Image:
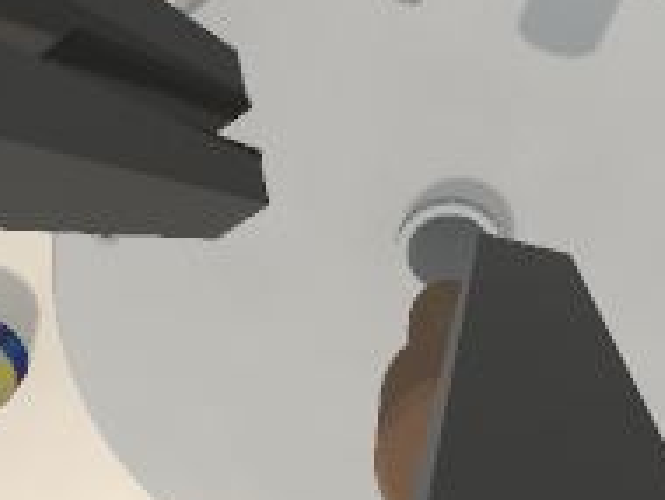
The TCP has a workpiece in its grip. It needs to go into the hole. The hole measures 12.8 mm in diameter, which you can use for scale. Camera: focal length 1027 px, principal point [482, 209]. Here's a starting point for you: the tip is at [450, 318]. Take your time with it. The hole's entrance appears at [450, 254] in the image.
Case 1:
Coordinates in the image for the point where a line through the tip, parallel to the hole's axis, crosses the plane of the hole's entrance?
[452, 266]
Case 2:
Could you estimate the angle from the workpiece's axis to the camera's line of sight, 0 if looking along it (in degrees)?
17°
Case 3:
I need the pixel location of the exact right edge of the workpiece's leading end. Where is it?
[491, 319]
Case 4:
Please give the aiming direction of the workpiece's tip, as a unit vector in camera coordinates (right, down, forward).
[-0.07, -0.19, 0.98]
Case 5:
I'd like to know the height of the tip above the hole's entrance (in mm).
16 mm
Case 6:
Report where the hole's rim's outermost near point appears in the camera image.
[451, 214]
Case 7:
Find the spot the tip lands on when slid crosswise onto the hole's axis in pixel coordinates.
[449, 305]
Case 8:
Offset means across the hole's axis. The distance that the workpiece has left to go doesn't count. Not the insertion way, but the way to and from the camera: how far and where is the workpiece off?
2 mm too far from the camera
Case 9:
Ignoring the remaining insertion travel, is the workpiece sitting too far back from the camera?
Yes.
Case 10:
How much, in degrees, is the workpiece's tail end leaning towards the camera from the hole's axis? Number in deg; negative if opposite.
13
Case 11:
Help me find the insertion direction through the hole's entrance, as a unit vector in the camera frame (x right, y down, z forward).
[-0.02, -0.40, 0.92]
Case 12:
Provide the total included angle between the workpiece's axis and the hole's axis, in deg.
13°
